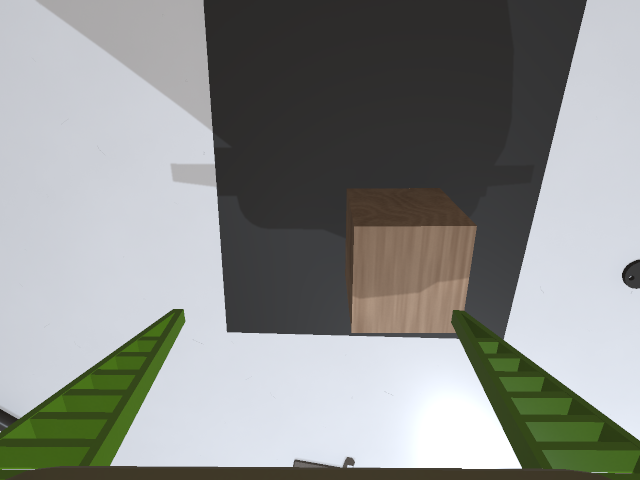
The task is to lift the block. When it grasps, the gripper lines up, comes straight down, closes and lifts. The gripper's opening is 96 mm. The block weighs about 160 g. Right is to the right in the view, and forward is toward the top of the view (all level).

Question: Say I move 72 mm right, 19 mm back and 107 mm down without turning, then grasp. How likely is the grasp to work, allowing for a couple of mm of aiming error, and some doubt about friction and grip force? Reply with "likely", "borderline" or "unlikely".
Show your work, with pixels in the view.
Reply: Open fingertips: (358, 244) and (513, 245)
Their height above the table: 29 mm
Way in: a finger hits the block at (357, 270).
Answer: unlikely
